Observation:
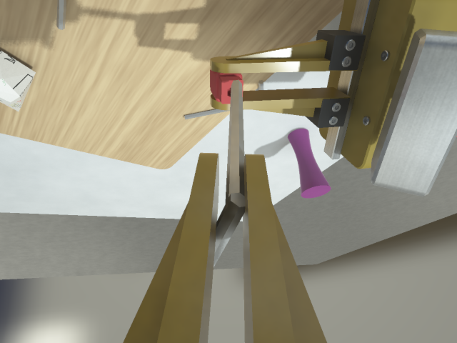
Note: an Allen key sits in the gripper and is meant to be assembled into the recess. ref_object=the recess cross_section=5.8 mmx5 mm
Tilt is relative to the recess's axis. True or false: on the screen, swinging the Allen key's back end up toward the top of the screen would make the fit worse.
False
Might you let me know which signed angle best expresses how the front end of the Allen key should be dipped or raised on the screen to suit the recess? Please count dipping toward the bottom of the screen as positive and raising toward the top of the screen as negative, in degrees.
+4°
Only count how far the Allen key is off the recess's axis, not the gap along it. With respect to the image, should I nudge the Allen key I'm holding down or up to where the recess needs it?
down
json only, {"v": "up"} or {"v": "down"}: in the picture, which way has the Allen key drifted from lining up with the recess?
{"v": "up"}
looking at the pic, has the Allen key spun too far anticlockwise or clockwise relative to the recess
clockwise
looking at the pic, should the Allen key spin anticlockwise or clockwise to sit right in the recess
anticlockwise
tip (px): (236, 84)
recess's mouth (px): (232, 92)
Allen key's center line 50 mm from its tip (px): (236, 139)
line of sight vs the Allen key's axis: 20°
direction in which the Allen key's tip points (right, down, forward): [0.03, -0.59, 0.81]
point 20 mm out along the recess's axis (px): (243, 106)
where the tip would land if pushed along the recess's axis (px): (232, 79)
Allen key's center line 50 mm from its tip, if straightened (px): (275, 129)
